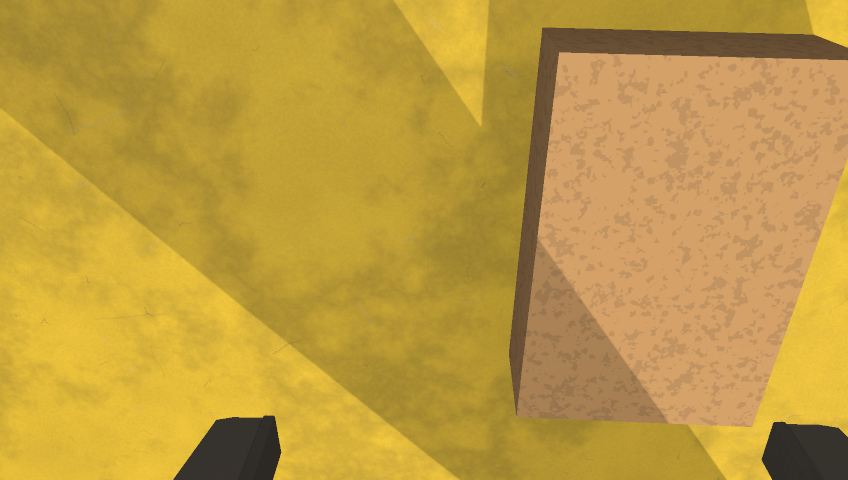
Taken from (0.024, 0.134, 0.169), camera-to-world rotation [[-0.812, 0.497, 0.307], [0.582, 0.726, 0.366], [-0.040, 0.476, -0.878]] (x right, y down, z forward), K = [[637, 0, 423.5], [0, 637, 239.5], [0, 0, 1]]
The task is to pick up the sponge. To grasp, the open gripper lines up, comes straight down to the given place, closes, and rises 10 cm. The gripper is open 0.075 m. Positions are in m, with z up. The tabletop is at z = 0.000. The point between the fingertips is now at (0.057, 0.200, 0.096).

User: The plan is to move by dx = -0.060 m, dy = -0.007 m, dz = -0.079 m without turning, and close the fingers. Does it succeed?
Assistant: Yes.

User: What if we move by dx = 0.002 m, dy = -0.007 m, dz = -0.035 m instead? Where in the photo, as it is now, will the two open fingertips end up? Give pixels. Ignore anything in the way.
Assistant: (292, 288) and (667, 289)
